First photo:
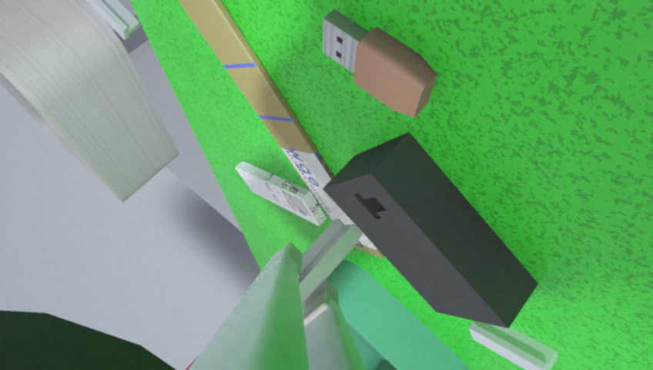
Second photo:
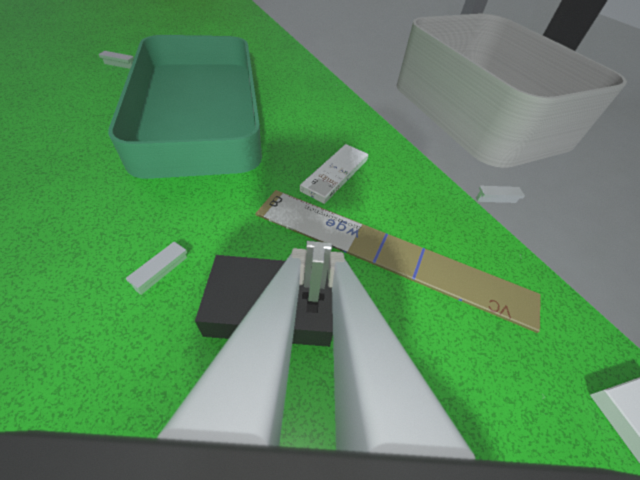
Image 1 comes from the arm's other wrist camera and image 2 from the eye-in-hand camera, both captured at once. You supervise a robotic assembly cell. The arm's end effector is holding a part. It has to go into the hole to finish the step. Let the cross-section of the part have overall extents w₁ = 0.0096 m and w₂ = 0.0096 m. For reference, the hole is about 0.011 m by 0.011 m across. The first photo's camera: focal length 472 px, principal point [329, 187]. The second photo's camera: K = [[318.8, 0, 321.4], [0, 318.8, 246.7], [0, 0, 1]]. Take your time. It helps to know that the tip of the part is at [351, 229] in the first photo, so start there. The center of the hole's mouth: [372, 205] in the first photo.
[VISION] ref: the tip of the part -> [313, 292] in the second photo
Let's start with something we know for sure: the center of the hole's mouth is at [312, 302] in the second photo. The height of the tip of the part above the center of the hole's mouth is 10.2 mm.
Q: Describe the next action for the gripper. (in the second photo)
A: It's lined up and straight, so slide it straight in.

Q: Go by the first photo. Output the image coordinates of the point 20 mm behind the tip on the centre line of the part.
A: [307, 278]

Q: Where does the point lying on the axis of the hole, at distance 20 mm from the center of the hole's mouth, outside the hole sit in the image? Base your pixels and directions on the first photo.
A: [330, 252]

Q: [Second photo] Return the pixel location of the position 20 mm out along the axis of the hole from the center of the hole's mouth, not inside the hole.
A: [315, 280]

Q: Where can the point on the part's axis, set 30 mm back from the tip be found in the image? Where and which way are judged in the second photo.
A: [318, 253]

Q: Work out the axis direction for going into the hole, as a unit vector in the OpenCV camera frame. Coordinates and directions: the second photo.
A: [-0.08, 0.62, 0.78]

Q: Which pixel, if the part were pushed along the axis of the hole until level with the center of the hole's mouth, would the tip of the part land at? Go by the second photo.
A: [312, 303]

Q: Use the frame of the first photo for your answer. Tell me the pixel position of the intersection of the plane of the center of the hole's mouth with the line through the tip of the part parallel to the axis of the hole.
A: [373, 205]

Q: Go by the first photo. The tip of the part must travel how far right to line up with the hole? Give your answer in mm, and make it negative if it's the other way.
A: -0.2
